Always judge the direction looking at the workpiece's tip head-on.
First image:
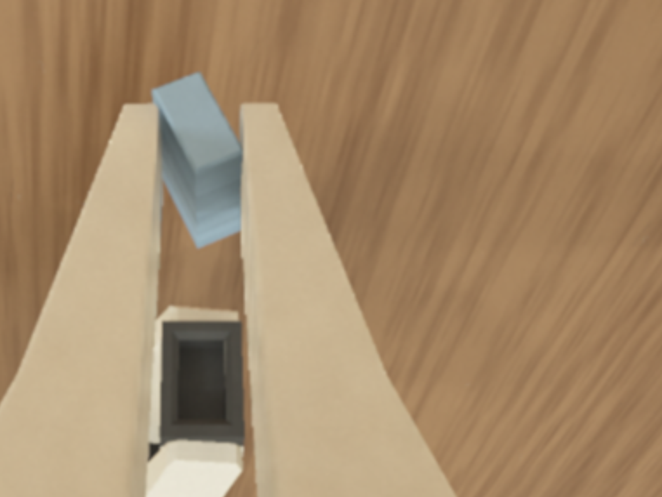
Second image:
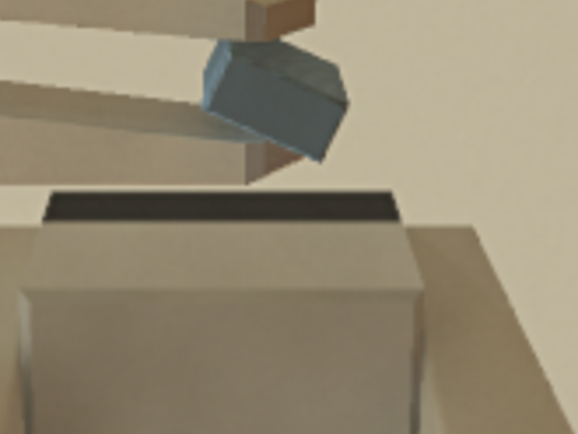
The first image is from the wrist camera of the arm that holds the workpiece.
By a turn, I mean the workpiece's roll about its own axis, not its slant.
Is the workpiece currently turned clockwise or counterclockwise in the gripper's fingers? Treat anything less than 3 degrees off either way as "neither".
clockwise
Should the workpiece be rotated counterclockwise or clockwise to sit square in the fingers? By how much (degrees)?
counterclockwise, 25 degrees
